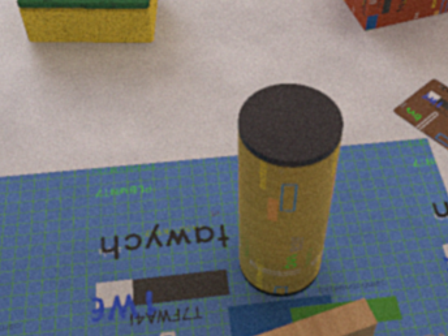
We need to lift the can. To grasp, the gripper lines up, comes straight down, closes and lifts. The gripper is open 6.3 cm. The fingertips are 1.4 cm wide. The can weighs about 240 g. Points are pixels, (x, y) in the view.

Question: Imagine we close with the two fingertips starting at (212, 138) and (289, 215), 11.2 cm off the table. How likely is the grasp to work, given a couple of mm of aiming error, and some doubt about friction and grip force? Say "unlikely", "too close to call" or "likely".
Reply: unlikely
